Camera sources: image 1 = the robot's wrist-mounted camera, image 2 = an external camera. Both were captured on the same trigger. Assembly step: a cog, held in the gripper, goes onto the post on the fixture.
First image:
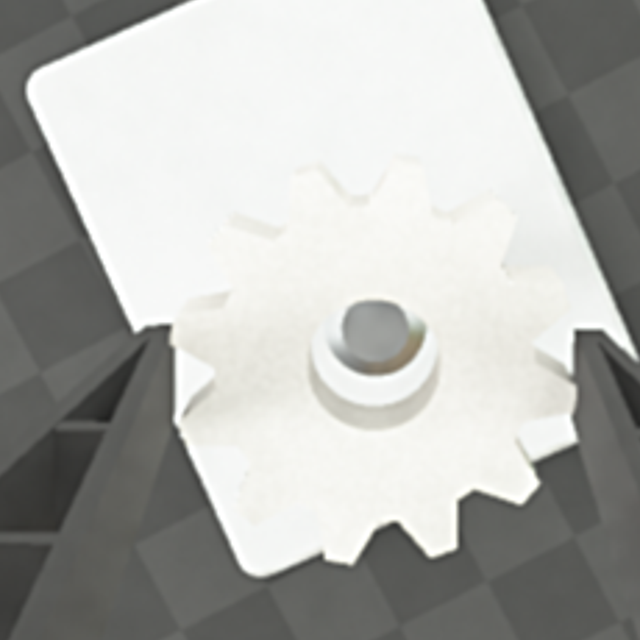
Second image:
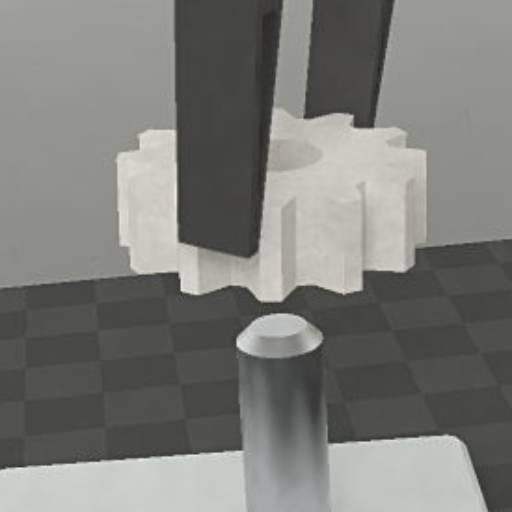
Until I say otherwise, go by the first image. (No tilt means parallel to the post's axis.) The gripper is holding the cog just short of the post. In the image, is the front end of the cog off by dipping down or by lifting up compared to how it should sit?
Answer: up

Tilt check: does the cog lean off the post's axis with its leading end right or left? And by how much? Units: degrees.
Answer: 0°

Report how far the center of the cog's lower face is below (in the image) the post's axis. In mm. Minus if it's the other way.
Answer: -0.1
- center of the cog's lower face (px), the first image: (374, 343)
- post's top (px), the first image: (375, 328)
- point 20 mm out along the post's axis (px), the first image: (373, 358)
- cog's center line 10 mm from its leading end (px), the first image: (374, 363)
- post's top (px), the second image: (278, 325)
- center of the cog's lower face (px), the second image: (273, 240)
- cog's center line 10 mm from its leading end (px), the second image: (272, 162)
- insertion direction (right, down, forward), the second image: [0.05, 0.96, 0.26]
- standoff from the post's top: 11.1 mm
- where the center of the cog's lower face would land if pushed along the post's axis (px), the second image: (277, 325)
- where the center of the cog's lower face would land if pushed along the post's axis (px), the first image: (375, 327)

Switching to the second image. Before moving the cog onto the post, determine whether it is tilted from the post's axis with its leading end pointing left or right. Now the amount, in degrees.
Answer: left, 2°

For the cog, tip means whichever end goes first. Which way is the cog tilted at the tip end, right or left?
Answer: Left
